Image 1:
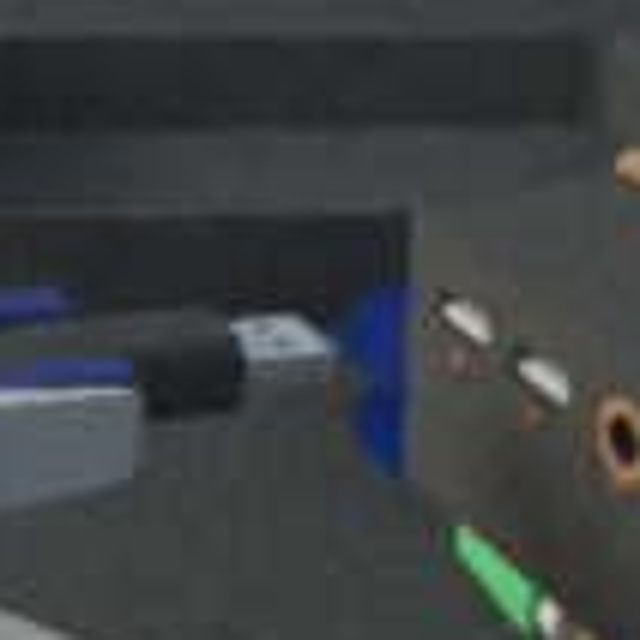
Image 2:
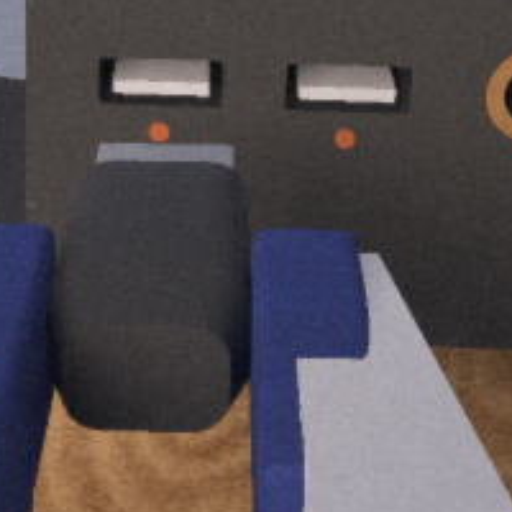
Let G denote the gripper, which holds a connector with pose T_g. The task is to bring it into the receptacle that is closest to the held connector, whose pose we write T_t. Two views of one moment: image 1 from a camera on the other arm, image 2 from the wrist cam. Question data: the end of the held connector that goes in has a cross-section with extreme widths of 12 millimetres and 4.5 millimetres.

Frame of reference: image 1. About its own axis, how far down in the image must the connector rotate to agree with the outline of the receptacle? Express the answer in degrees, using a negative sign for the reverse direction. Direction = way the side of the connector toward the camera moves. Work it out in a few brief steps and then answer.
Across its tip, its midline runs from (312, 366) to (314, 332)
Matched to the receptacle, that would run from (312, 366) to (315, 332)
So it's rolled about 2° up in the image
Final answer: +2
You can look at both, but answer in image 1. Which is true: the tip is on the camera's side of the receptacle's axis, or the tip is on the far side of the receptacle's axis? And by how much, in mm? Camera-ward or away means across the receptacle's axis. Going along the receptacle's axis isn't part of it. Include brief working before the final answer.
Image 1: tip at (313, 349), receptacle at (461, 319)
Image 2: tip at (166, 167), receptacle at (161, 82)
Let g be the gap along the axis, d the offset away from image 1's camera, and s the offset downward in image 1
s ≈ 0.1 mm
In image 1 it looks 18.5 mm out along the axis: 0.88 g + 0.47 d = 18.5
In image 2 it looks 0.9 mm across the axis (right is positive): -0.88 d + 0.48 s = 0.9
Solving: g = 21.5 mm, d = -1.0 mm
Final answer: 1.0 mm to the camera's side
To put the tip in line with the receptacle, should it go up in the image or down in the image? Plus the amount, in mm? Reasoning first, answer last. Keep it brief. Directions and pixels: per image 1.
Tip at (313, 349), receptacle at (461, 319)
Gap along the axis ≈ 21.5 mm
Pushed straight in, it lands at (464, 319)
Its miss has a component of 0.9 px down in the image
Scale that way ≈ 7.84 px/mm
Offset = 0.9 / 7.84 = 0.1 mm
Final answer: 0.1 mm up
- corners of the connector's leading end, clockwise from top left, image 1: (294, 315), (336, 349), (333, 384), (292, 348)
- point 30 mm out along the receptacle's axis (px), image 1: (247, 361)
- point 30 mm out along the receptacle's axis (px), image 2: (154, 211)
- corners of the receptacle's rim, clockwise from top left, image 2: (99, 56), (224, 61), (222, 107), (98, 103)
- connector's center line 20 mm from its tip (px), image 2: (158, 252)
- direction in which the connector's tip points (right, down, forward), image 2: [0.06, -0.32, 0.94]
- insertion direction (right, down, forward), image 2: [0.04, -0.40, 0.92]
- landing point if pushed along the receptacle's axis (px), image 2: (170, 79)
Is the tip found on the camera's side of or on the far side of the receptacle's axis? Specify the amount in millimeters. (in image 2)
0.4 mm to the camera's side
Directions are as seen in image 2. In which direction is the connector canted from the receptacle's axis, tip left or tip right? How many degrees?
1° right
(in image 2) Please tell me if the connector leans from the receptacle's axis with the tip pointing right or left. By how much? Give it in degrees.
1° right
